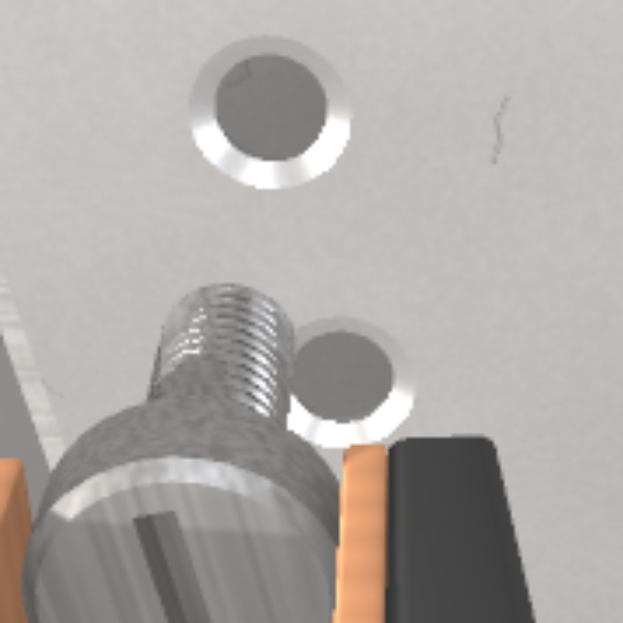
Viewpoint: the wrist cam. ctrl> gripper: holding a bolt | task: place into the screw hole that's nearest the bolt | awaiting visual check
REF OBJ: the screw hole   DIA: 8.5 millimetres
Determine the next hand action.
It's lined up and straight, so slide it straight in.
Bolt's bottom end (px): (229, 341)
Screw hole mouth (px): (270, 113)
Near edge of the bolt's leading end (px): (239, 283)
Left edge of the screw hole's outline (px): (213, 102)
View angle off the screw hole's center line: 21 degrees
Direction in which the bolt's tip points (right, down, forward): [-0.04, -0.50, 0.86]
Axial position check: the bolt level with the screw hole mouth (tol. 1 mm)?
No
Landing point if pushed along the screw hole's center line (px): (269, 111)
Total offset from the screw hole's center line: 0 mm
